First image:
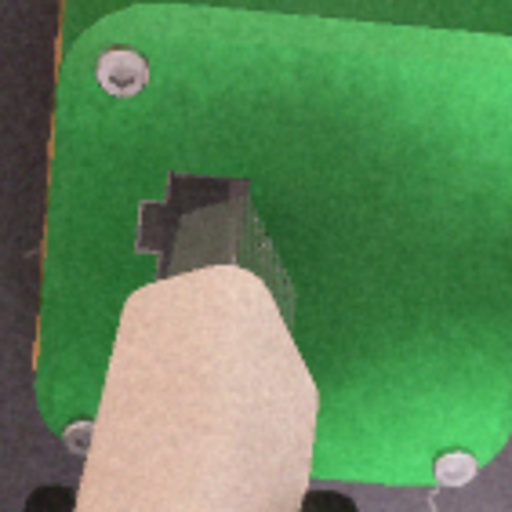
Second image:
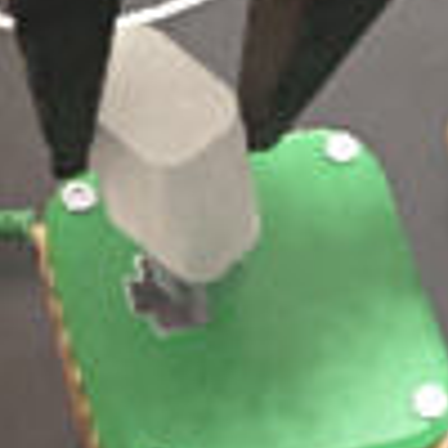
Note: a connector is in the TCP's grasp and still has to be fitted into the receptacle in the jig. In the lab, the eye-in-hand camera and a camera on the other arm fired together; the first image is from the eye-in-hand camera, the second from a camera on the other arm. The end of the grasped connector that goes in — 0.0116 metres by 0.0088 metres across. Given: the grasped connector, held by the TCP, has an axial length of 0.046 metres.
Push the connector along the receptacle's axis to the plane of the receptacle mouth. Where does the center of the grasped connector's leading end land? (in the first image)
(239, 228)
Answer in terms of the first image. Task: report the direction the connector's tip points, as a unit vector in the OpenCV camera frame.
[0.13, -0.69, 0.72]
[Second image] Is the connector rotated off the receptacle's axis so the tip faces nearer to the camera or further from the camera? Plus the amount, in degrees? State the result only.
1 degree further
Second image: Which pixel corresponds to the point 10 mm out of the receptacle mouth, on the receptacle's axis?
(173, 257)
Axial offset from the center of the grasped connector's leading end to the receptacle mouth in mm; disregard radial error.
3.8 mm
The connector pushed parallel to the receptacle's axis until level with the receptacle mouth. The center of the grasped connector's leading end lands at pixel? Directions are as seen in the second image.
(197, 280)
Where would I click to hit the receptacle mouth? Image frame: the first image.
(201, 231)
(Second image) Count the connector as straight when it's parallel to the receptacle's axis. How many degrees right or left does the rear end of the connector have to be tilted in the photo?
7° right.
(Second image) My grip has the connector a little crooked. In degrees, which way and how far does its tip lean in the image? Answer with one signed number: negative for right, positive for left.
-7°
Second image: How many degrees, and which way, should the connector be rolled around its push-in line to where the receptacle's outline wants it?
30° clockwise.
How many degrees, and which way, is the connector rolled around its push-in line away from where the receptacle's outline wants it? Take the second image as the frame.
30° counterclockwise.
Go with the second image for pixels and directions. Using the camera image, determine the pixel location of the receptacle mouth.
(173, 290)
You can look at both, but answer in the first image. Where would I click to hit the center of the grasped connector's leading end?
(240, 253)
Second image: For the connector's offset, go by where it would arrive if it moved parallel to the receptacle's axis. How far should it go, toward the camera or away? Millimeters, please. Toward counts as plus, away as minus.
+1.6 mm
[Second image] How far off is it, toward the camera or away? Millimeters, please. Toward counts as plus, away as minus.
-1.6 mm
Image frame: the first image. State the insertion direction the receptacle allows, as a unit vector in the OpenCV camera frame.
[0.01, -0.71, 0.71]
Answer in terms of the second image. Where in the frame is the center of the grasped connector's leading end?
(197, 268)
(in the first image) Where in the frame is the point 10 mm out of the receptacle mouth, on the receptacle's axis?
(201, 298)
